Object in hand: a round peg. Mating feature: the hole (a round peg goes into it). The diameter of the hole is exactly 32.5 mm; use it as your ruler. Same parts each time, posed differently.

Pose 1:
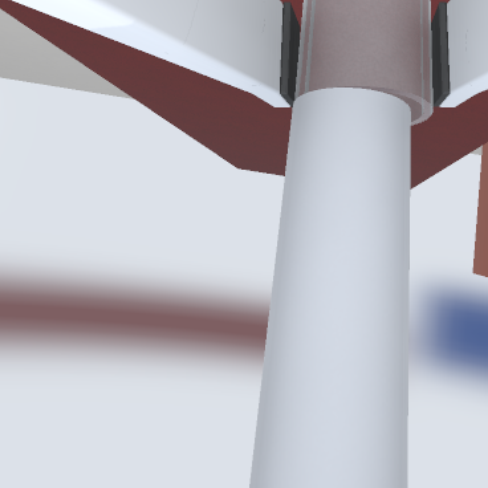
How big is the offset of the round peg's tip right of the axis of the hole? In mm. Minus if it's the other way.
-3.1
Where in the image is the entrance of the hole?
[363, 111]
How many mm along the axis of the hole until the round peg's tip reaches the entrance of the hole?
2.2 mm

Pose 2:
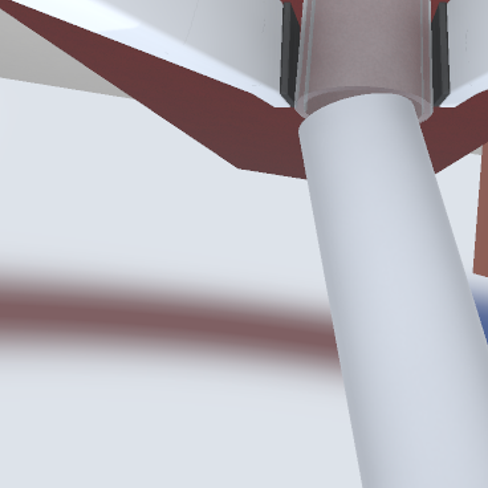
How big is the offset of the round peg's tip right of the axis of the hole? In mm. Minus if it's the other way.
-1.6
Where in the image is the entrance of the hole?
[363, 111]
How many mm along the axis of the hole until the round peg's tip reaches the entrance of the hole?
5.1 mm

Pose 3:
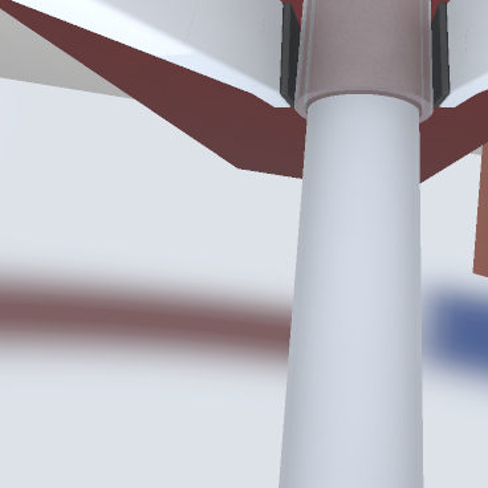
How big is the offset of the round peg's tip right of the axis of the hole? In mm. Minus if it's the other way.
0.0
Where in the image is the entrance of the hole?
[363, 111]
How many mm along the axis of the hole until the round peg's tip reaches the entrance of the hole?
0.6 mm

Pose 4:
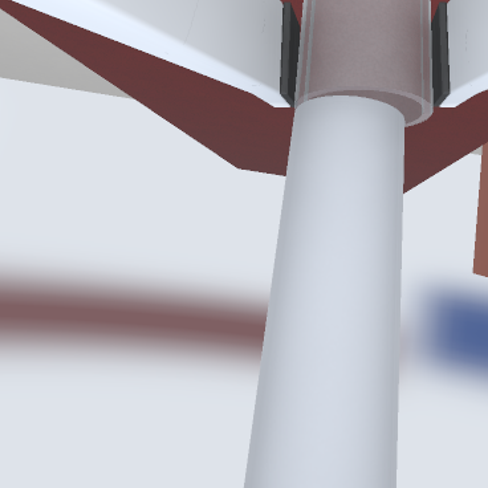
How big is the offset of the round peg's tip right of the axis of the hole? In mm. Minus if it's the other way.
-3.7
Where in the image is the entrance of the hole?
[363, 111]
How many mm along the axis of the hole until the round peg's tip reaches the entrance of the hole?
1.9 mm

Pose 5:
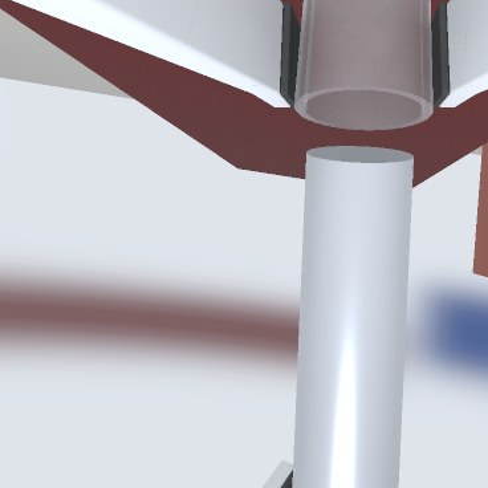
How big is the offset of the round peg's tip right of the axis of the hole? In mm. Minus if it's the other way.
-0.5
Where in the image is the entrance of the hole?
[363, 111]
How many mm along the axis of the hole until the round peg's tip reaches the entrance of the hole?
9.7 mm

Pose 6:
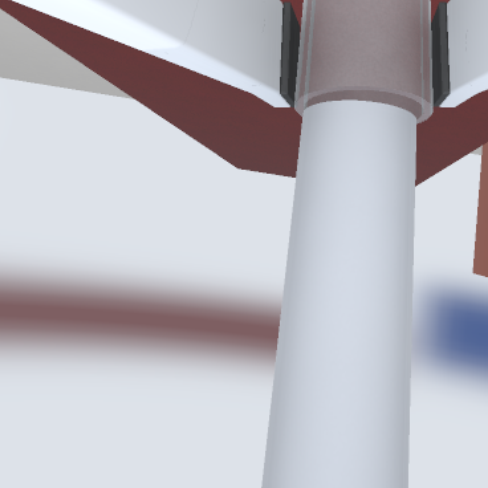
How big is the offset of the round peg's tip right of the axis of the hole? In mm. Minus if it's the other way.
-0.9
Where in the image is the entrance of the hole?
[363, 111]
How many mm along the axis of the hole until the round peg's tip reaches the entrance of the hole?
2.8 mm
